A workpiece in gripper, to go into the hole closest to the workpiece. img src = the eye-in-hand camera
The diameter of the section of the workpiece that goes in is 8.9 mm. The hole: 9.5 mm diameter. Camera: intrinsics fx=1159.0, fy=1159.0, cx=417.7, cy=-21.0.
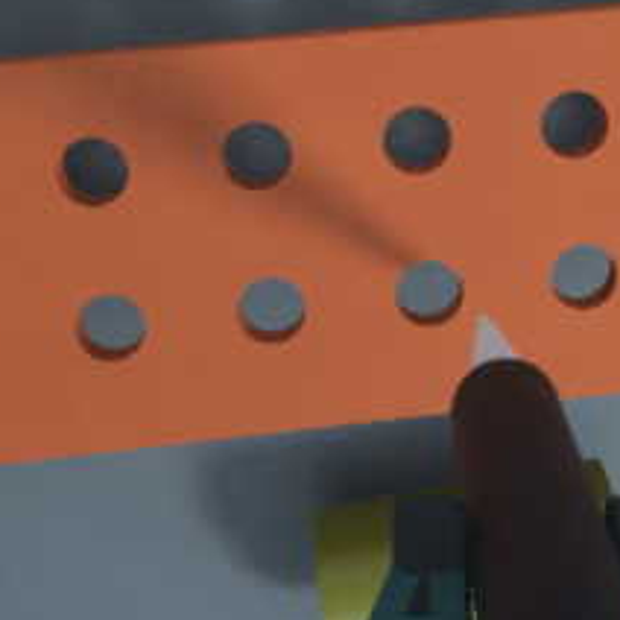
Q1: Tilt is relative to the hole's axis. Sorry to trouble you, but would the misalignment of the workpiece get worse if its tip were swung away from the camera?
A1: Yes

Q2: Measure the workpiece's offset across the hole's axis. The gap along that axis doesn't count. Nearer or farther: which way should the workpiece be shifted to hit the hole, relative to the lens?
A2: Nearer

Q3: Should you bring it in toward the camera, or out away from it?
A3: In toward the camera

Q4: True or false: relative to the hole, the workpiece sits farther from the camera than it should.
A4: True

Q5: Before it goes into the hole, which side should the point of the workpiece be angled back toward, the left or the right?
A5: It should be angled back toward the left.

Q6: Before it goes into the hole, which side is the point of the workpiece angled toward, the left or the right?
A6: It's angled toward the right.

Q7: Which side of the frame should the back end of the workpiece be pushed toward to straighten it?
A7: Right

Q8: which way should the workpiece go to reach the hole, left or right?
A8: left

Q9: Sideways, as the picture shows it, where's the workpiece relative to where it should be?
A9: Too far right
